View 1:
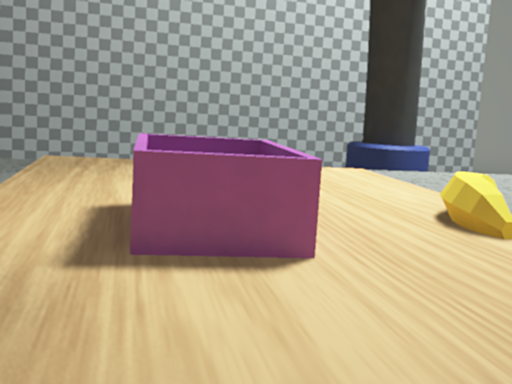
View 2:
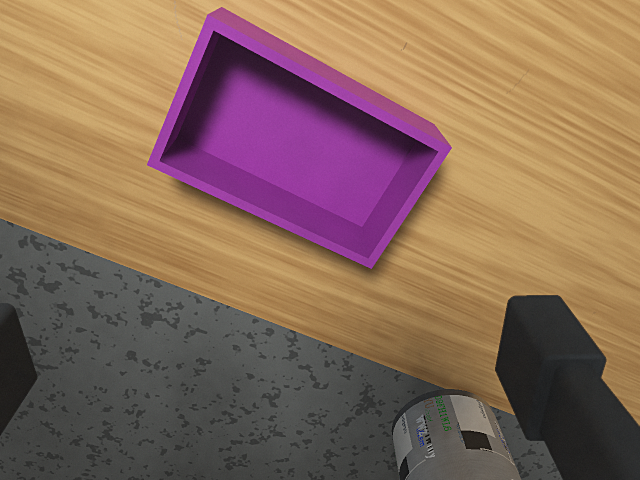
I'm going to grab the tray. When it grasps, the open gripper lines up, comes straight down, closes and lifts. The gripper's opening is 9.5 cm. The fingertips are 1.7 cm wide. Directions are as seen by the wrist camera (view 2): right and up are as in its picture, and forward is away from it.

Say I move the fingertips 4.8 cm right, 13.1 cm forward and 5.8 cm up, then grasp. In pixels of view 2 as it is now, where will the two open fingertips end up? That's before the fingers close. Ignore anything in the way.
[296, 155] and [508, 152]

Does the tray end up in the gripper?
Yes

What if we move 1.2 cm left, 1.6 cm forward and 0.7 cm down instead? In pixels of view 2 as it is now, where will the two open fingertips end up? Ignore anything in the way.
[13, 360] and [425, 353]

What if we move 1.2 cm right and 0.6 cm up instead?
[88, 313] and [559, 306]

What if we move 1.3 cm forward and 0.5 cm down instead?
[59, 355] and [481, 349]

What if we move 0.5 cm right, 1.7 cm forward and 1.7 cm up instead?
[88, 256] and [496, 251]
